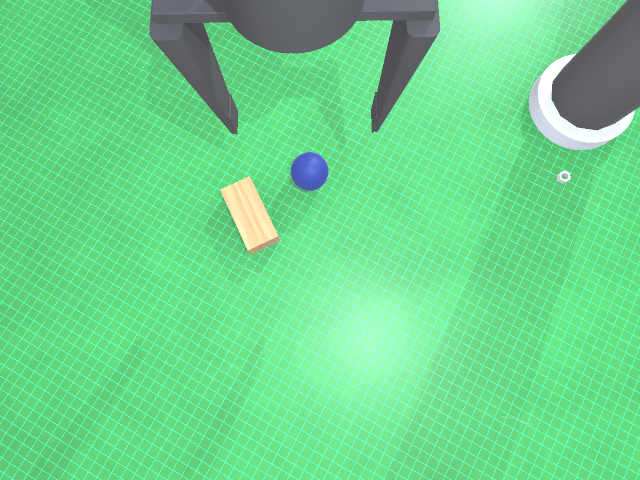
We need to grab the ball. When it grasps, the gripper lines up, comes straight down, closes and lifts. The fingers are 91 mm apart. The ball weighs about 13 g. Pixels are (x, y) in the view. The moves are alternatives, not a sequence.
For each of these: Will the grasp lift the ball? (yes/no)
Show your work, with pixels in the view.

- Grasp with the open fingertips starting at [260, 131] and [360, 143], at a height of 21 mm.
Way in: clear.
Between the pads: nothing. They close 6 mm to the side of it.
Answer: no

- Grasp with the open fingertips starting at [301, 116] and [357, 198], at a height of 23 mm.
Way in: clear.
The fingers overlap it by 5 mm from their tips.
They meet a corner or a slope.
That's too steep for friction to hold.
Answer: no

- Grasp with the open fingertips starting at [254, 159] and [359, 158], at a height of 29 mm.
Way in: clear.
The fingers overlap it by 5 mm from their tips.
They meet a corner or a slope.
That's too steep for friction to hold.
Answer: no

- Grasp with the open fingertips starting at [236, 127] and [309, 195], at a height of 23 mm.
Way in: clear.
The fingers overlap it by 9 mm from their tips.
They only catch its edge, so the first finger pushes it aside.
Answer: no

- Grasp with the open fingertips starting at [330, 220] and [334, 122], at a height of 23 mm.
Way in: clear.
The fingers overlap it by 6 mm from their tips.
They meet a corner or a slope.
That's too steep for friction to hold.
Answer: no
